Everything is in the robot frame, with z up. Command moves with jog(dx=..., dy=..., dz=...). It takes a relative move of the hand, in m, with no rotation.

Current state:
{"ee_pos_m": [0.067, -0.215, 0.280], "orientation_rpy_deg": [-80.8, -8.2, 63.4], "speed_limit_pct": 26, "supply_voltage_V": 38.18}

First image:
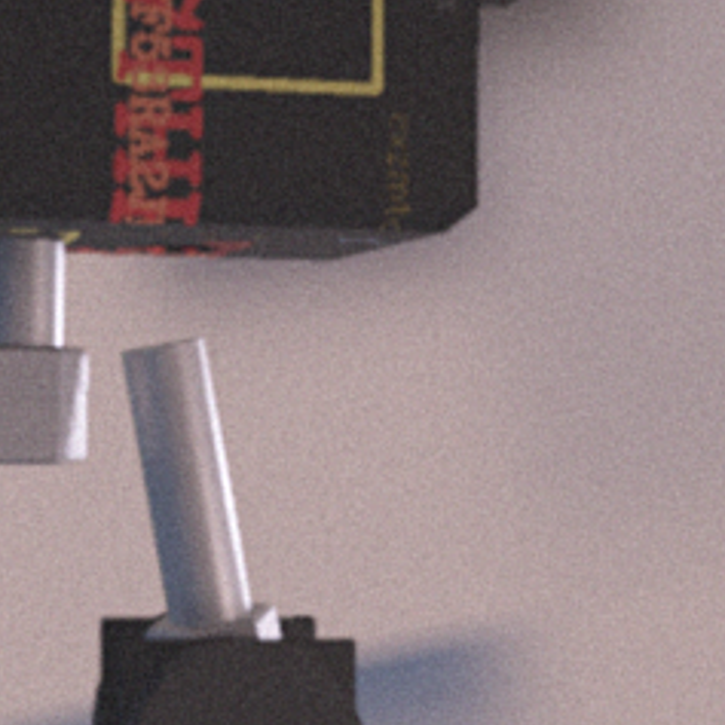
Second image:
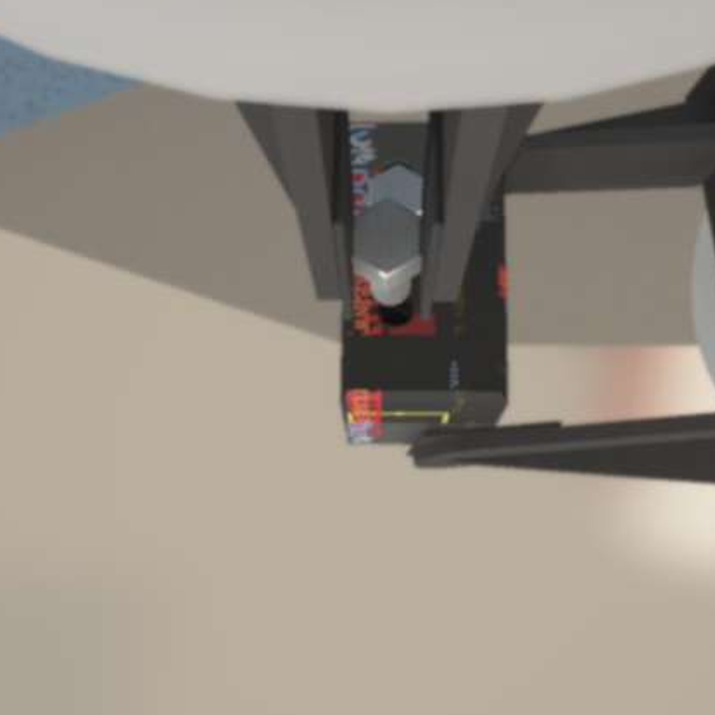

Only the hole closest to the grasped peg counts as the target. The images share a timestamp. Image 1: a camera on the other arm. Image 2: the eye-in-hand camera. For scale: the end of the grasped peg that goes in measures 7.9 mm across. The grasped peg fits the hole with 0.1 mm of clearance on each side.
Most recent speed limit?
26%

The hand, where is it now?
[0.067, -0.215, 0.280]
